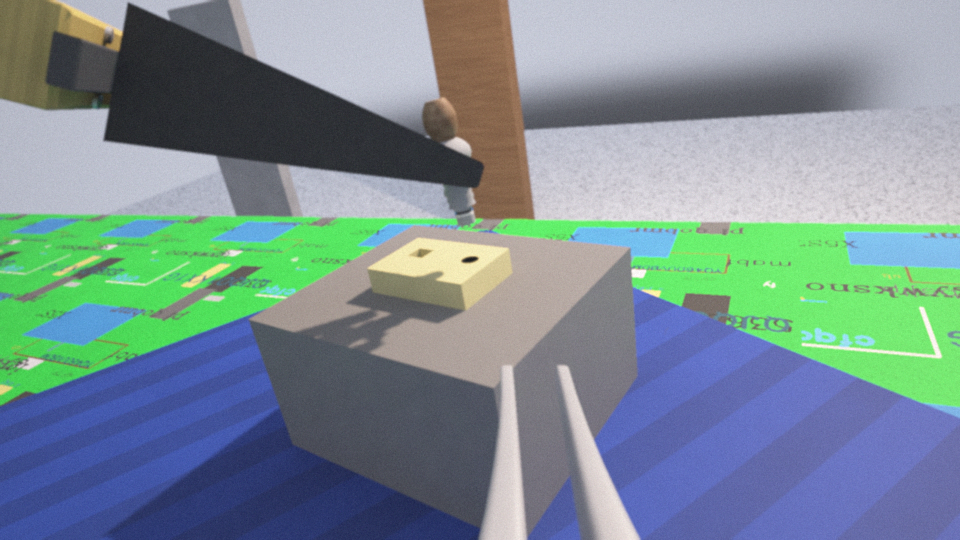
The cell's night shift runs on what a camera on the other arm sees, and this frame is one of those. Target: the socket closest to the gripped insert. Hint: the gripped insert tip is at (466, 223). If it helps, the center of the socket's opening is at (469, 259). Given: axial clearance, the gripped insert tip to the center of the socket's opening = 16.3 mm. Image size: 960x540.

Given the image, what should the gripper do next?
Tilt the gripped insert's top 5° right and 6° toward the camera, pivoting on its leading end. Shift the gripped insert 1.3 mm left. Then slide it straight in.
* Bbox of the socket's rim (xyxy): [460, 255, 479, 263]
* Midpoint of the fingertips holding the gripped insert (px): (470, 172)
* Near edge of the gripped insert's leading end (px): (467, 225)
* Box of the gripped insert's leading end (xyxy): [458, 220, 475, 226]
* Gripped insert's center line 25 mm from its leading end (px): (451, 164)
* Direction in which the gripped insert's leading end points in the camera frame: [0.24, 0.92, 0.31]
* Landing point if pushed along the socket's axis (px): (473, 259)
